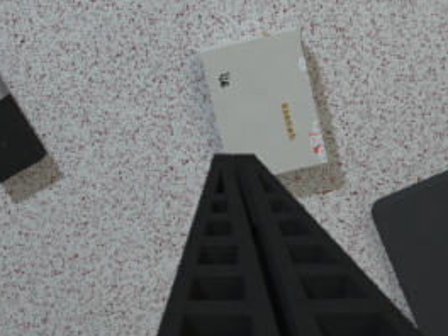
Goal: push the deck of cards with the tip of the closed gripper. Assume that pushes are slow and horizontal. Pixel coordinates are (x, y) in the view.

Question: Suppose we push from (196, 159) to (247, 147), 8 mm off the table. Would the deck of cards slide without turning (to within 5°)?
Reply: No.
